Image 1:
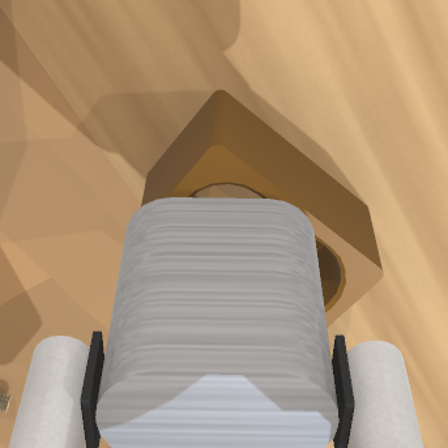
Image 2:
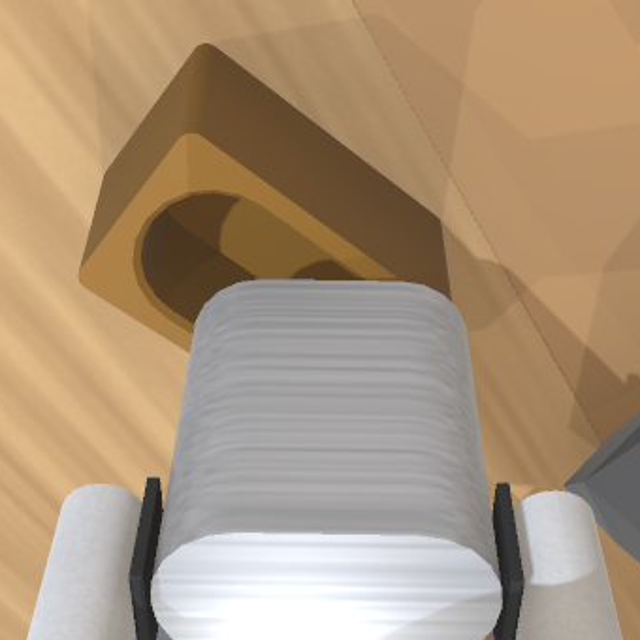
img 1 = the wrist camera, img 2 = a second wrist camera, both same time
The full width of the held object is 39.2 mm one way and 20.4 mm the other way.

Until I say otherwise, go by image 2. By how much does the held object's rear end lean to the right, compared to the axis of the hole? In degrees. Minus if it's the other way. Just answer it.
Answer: -1
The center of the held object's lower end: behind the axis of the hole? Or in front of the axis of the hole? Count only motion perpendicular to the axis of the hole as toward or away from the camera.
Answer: Behind
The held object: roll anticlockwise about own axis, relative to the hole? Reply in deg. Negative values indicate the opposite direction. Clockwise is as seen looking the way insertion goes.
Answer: 38
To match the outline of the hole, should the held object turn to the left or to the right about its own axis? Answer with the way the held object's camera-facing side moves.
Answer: Right
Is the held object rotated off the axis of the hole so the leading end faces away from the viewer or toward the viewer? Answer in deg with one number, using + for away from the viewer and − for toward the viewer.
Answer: 2
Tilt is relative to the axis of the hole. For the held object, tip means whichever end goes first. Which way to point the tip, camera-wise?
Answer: Toward the camera.
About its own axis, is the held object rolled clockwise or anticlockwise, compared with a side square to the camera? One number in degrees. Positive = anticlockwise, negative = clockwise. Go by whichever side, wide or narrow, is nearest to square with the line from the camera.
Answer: 0
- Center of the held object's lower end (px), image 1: x=219, y=241
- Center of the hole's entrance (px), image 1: x=260, y=257
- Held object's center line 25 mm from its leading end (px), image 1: x=218, y=316
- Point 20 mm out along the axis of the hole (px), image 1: x=261, y=311
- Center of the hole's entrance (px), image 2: x=269, y=302
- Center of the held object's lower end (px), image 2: x=330, y=343
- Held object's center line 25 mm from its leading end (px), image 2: x=328, y=450
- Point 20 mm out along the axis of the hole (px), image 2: x=265, y=387
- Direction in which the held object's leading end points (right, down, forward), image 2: [0.01, -0.68, 0.74]
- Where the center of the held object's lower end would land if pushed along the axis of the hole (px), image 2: x=330, y=333
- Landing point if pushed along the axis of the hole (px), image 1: x=220, y=235
